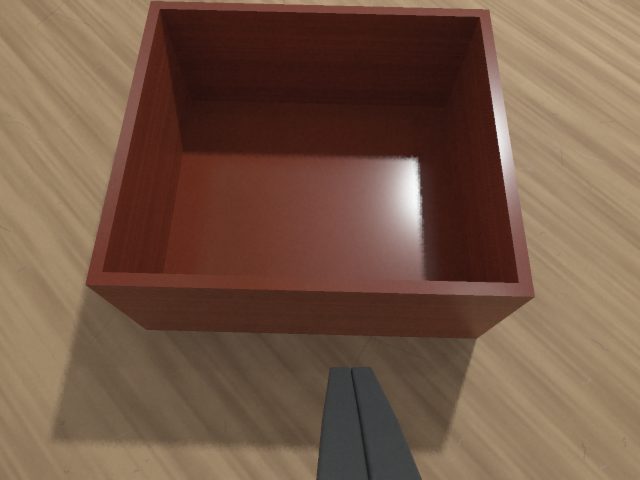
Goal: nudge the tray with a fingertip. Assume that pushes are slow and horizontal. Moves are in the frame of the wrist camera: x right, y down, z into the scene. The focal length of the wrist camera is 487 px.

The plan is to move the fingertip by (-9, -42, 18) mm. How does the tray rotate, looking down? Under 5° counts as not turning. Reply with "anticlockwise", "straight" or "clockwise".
straight

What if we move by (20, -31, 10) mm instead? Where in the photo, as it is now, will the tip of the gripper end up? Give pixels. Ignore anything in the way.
(414, 276)

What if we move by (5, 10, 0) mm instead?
(366, 420)

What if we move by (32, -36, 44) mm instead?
(428, 254)

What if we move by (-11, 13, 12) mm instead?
(313, 415)
